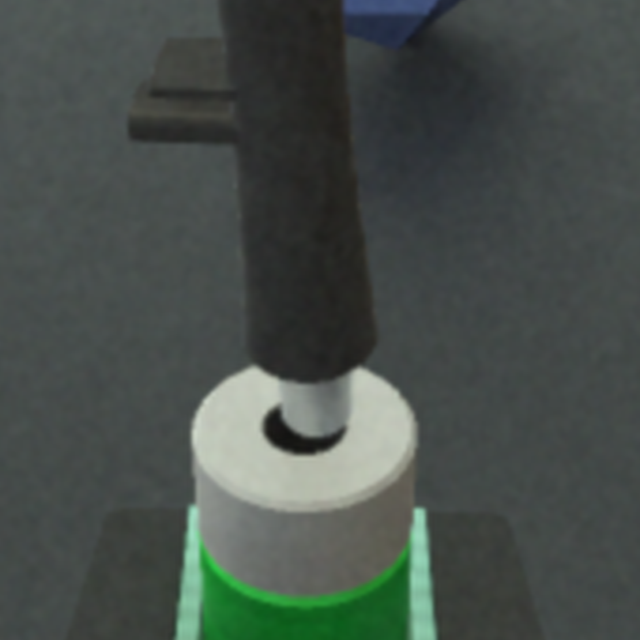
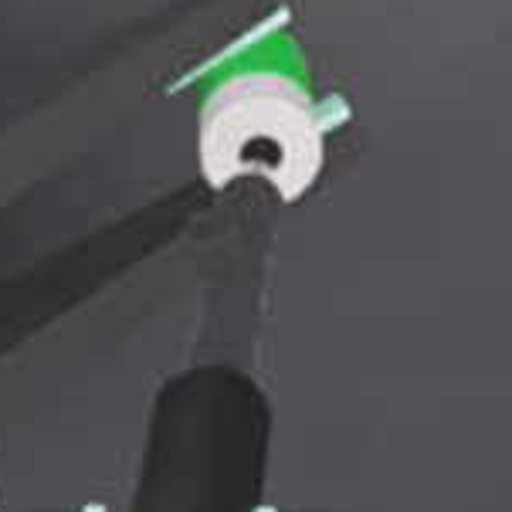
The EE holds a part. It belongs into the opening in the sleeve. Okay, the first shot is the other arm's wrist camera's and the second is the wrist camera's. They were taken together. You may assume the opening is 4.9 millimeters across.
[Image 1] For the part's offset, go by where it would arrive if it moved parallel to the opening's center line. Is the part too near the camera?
Yes
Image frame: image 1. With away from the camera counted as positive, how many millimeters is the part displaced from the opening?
-1.4 mm
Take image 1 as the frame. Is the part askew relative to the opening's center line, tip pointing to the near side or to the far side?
far side
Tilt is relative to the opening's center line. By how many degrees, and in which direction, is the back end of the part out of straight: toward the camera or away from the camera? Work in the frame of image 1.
6°, toward the camera
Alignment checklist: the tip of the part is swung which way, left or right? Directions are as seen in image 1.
right
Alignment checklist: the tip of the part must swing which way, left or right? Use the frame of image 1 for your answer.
left
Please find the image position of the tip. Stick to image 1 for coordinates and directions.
[317, 410]
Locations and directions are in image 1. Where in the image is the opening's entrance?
[304, 426]
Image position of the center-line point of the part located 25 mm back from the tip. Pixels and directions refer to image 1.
[286, 71]
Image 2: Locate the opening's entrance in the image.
[261, 155]
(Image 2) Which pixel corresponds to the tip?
[254, 176]
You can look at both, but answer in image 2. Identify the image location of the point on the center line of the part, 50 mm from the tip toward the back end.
[206, 452]
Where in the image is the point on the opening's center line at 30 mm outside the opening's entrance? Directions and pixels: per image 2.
[276, 293]
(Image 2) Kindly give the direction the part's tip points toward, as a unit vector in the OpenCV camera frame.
[0.15, -0.48, 0.87]
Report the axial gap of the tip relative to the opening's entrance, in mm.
2.5 mm
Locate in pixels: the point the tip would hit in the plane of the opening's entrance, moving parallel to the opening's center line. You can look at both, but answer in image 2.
[253, 166]
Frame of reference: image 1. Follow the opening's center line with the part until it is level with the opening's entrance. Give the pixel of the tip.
[317, 442]
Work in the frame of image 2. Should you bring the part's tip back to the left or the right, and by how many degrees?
The left, 7°
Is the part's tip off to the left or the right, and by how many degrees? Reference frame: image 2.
The right, 7°
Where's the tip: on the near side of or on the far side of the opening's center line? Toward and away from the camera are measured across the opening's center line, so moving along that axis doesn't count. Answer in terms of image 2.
far side
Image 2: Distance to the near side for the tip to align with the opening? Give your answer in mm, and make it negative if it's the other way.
1.3
